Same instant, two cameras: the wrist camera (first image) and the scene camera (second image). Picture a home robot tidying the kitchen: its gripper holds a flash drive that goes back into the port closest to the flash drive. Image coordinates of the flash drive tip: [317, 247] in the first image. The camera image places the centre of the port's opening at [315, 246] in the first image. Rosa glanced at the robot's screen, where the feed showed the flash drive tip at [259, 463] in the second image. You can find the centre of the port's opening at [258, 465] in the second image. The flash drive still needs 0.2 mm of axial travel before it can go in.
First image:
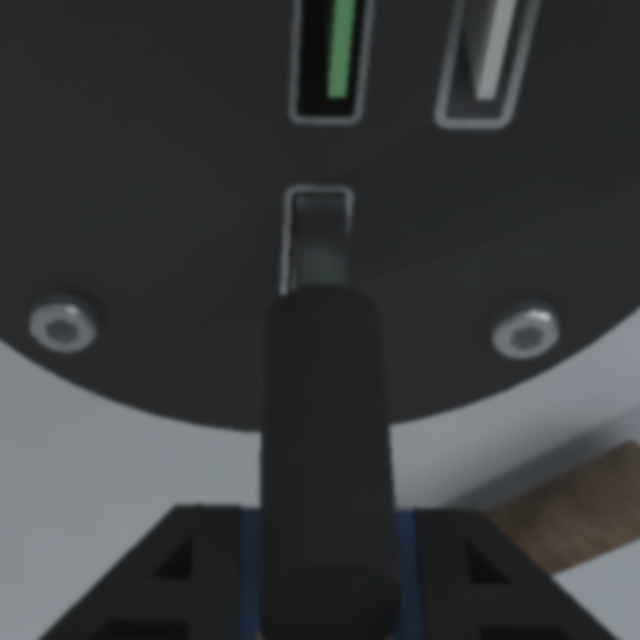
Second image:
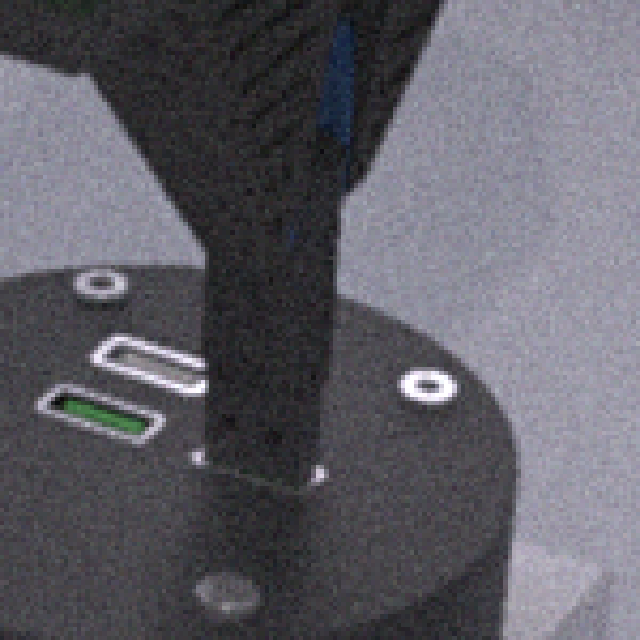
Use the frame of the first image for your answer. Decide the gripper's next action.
It's lined up and straight, so guide it straight in.

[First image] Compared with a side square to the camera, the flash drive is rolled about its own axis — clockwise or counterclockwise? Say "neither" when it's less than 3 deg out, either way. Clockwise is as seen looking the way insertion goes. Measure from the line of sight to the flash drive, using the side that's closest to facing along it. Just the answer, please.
Clockwise
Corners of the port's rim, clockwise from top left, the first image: [291, 190], [347, 191], [336, 296], [286, 295]
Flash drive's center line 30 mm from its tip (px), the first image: [325, 510]
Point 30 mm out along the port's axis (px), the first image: [325, 507]
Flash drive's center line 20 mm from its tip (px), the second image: [268, 303]
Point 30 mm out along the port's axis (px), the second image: [272, 221]
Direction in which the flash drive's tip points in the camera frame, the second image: [-0.04, 0.83, 0.56]
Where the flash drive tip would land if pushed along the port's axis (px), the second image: [259, 465]
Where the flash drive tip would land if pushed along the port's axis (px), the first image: [317, 246]
